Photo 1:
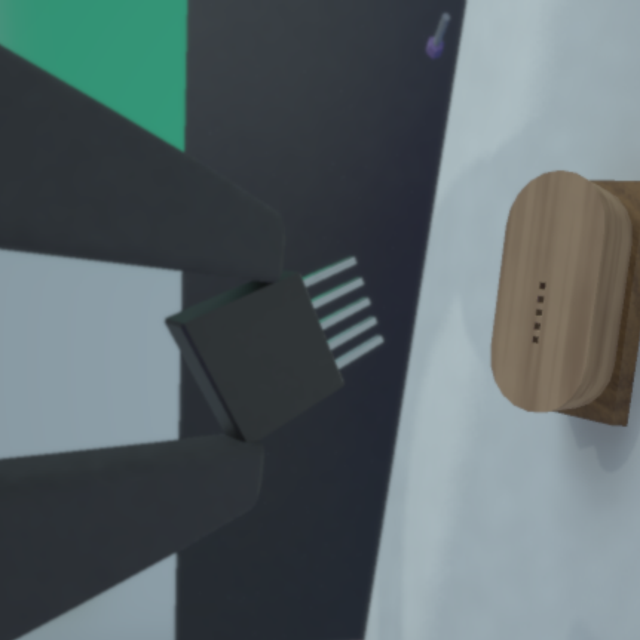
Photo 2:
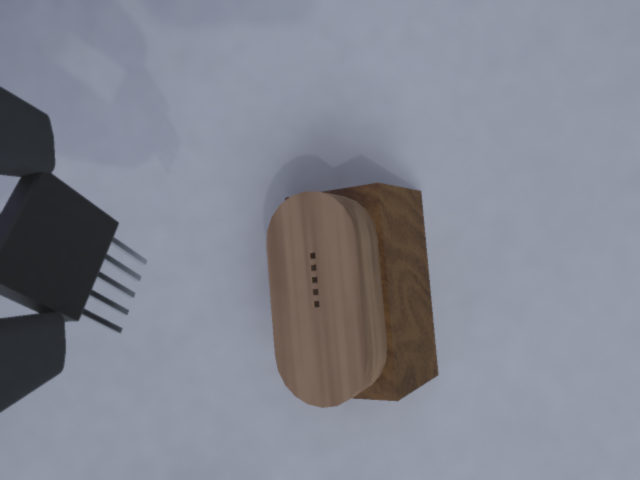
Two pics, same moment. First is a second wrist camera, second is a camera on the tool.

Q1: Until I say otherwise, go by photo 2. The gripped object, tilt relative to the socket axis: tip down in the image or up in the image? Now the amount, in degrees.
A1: down, 30 degrees
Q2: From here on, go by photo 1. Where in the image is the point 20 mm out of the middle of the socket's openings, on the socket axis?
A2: [469, 304]
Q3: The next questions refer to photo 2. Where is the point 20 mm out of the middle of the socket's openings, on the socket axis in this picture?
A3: [258, 287]
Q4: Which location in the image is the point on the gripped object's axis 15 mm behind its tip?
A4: [40, 240]
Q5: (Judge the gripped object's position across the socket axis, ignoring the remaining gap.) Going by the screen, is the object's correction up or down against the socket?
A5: The correction is down on the screen.
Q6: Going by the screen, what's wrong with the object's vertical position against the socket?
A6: It's high
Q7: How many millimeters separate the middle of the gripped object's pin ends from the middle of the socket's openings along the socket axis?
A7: 43 mm
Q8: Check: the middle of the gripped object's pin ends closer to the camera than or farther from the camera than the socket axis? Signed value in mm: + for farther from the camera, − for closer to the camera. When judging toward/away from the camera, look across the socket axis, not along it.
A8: 4
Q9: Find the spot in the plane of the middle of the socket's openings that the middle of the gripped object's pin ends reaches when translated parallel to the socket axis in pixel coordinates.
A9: [296, 276]
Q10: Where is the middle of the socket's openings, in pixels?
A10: [314, 279]
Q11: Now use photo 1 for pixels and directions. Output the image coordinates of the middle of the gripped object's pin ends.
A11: [367, 300]
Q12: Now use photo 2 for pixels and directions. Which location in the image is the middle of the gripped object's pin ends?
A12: [132, 295]
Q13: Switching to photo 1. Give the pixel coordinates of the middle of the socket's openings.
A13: [538, 313]
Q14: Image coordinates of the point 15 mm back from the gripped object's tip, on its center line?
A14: [249, 363]
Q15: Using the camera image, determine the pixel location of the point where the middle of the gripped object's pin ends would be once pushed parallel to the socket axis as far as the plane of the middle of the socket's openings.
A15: [557, 321]
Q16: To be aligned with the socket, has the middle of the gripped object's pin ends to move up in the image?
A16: yes
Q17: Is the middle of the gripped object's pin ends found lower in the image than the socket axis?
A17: yes
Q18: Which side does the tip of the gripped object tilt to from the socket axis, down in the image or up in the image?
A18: up
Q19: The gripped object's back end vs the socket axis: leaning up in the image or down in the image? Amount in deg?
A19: down, 30 degrees
